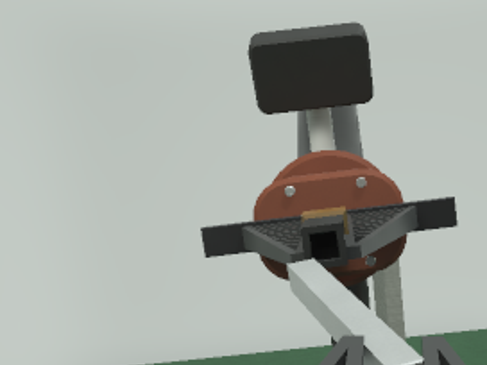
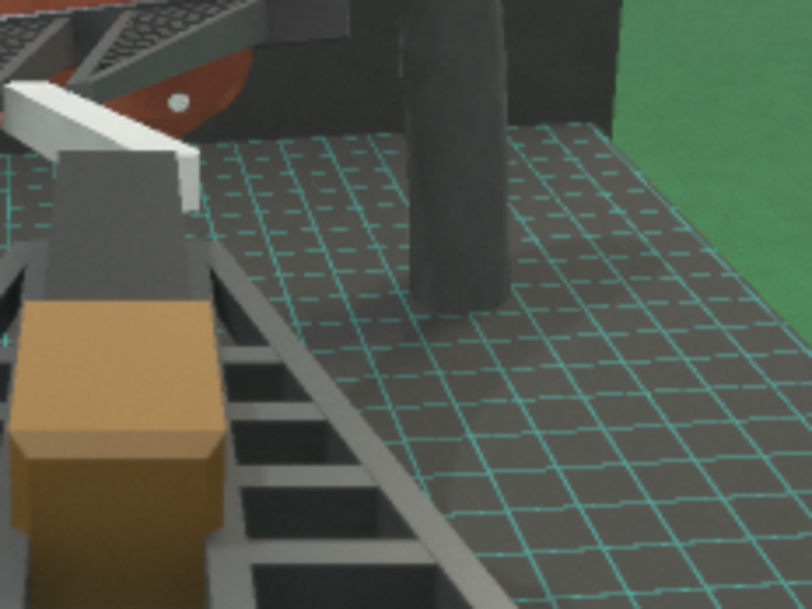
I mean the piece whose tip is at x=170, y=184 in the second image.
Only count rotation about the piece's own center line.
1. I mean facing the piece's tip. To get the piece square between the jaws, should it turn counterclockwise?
Yes
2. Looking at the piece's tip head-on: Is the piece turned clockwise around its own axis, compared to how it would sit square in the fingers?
Yes
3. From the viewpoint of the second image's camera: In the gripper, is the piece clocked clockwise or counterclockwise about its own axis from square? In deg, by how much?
Clockwise, 7°
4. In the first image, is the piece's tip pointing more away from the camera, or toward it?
Away
